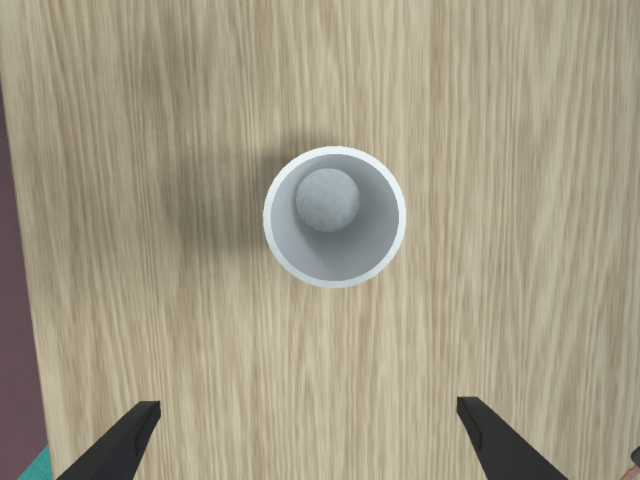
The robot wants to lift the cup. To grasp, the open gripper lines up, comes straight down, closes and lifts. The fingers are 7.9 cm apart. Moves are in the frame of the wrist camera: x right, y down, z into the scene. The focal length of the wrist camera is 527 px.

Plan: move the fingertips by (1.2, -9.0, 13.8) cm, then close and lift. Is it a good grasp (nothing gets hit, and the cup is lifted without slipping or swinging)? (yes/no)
no

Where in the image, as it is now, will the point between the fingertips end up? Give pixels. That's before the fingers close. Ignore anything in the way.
(336, 154)
